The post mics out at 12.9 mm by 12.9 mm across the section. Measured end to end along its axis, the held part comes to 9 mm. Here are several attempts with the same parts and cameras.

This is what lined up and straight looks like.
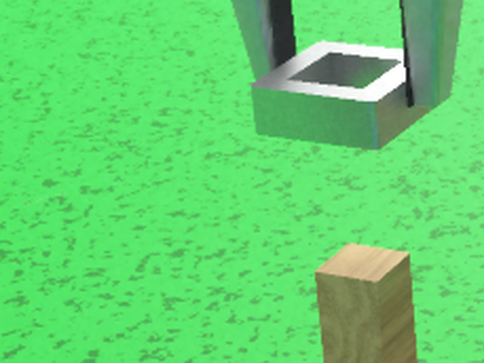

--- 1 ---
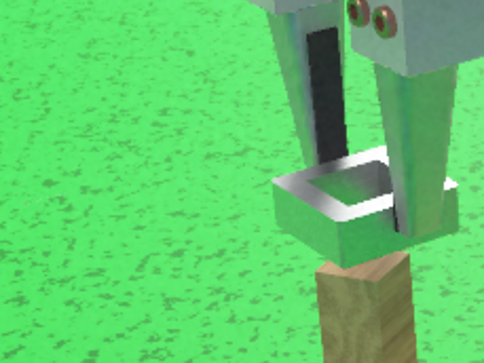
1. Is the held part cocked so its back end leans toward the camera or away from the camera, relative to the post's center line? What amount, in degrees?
0 degrees
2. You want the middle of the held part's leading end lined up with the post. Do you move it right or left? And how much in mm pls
left, 1.4 mm
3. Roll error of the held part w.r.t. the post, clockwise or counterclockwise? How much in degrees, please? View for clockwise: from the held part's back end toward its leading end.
clockwise, 30 degrees
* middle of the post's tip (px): [362, 262]
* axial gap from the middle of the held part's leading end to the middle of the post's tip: 7.5 mm

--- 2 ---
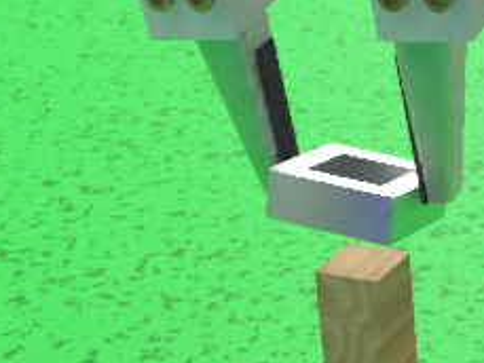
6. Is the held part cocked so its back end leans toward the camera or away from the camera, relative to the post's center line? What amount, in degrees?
away, 7 degrees
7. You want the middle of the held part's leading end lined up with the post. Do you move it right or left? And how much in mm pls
right, 0.3 mm
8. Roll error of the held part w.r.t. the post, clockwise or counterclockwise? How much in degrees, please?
counterclockwise, 2 degrees
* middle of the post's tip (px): [362, 262]
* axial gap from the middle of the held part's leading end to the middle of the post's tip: 8.9 mm

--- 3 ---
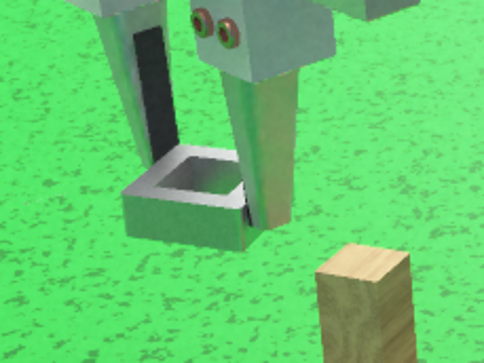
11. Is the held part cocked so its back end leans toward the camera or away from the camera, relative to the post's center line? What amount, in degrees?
toward, 1 degree
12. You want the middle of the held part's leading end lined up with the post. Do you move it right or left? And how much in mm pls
right, 27.0 mm
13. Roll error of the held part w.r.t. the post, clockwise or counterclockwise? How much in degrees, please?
counterclockwise, 7 degrees
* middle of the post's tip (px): [362, 262]
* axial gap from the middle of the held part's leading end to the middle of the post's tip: 2.1 mm
